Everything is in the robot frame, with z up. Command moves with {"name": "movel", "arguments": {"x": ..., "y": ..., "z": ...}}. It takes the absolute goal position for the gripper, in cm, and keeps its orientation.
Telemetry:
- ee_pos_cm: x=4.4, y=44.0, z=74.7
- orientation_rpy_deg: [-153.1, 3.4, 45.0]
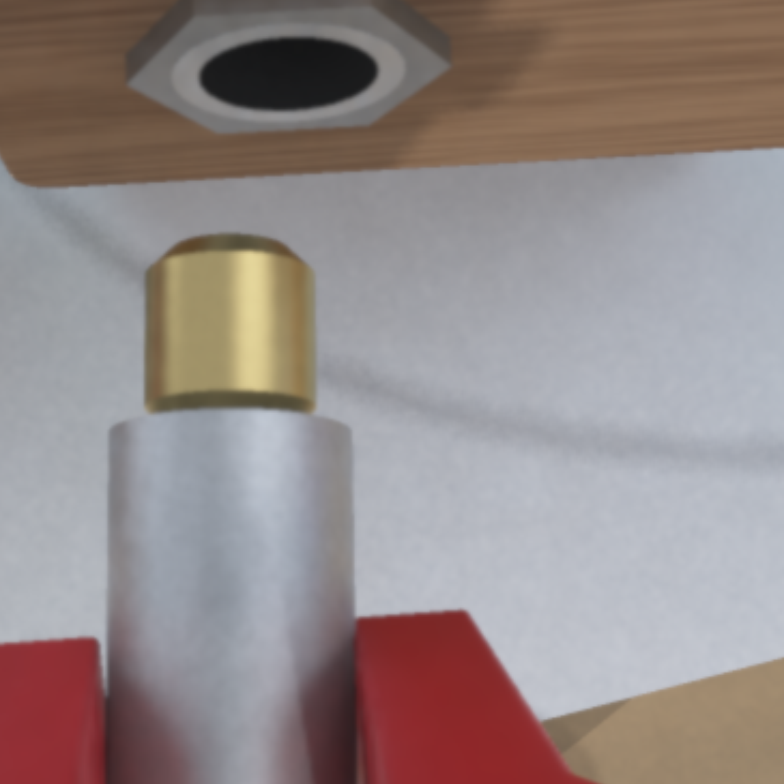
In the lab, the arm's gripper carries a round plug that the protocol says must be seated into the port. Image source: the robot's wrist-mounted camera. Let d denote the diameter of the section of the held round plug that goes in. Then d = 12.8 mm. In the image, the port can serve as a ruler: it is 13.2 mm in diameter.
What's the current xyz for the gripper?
x=4.4, y=44.0, z=74.7
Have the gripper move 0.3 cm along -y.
{"name": "movel", "arguments": {"x": 4.4, "y": 43.7, "z": 74.7}}
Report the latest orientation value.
[-153.1, 3.4, 45.0]
